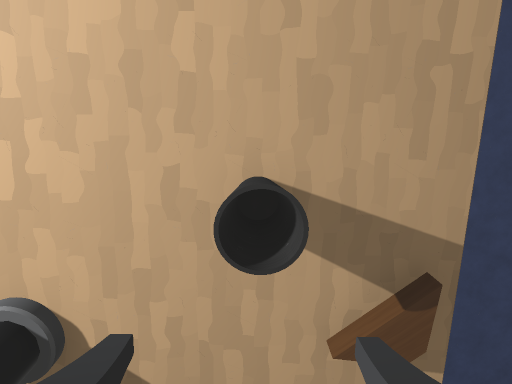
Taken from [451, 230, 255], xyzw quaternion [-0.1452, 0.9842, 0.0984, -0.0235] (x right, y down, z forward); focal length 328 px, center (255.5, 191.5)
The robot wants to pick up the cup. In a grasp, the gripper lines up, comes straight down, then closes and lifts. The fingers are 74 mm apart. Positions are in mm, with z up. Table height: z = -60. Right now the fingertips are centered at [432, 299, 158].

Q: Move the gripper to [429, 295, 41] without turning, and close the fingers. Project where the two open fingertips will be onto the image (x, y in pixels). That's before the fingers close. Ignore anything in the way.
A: [199, 227] and [308, 229]

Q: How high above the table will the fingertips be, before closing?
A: 101 mm

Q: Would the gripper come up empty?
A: Yes

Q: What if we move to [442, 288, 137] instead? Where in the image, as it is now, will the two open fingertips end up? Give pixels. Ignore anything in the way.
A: [134, 277] and [325, 280]

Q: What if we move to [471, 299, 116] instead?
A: [80, 260] and [245, 263]

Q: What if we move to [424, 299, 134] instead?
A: [173, 310] and [355, 312]

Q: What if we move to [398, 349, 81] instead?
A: [215, 345] and [339, 346]
